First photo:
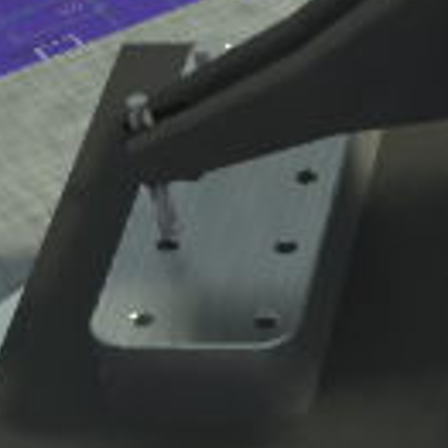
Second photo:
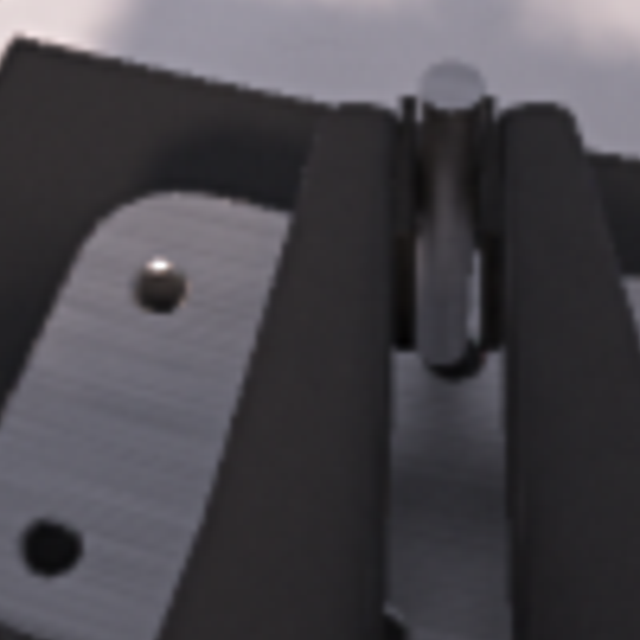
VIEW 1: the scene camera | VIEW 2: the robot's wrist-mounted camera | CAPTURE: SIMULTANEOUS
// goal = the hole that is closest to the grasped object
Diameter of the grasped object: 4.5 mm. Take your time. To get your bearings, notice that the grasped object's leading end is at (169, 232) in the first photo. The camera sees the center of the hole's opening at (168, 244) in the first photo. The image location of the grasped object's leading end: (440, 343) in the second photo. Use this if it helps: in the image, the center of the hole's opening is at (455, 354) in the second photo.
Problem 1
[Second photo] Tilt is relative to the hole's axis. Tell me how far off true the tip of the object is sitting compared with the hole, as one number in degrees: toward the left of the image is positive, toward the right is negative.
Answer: 2°

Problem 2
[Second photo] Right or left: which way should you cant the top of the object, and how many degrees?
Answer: Left, 2 degrees

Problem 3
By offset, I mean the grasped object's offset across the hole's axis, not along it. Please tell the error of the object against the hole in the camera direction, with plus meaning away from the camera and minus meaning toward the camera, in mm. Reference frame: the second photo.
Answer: -1.1 mm

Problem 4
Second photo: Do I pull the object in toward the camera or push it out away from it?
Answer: Push it out away from the camera, 1.1 mm.

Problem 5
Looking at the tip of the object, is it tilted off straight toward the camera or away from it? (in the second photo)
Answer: Toward

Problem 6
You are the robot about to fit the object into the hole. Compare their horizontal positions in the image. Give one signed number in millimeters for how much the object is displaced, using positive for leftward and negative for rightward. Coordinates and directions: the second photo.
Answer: +1.3 mm

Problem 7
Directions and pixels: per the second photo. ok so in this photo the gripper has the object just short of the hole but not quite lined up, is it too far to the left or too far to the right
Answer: too far to the left
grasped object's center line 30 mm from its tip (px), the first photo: (141, 118)
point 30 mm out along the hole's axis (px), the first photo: (144, 133)
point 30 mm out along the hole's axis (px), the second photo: (456, 161)
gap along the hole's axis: 4.2 mm
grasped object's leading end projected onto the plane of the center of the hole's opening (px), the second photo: (440, 365)
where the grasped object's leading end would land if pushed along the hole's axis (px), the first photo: (173, 247)

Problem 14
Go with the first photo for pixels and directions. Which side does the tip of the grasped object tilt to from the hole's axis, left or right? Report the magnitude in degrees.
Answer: right, 2 degrees
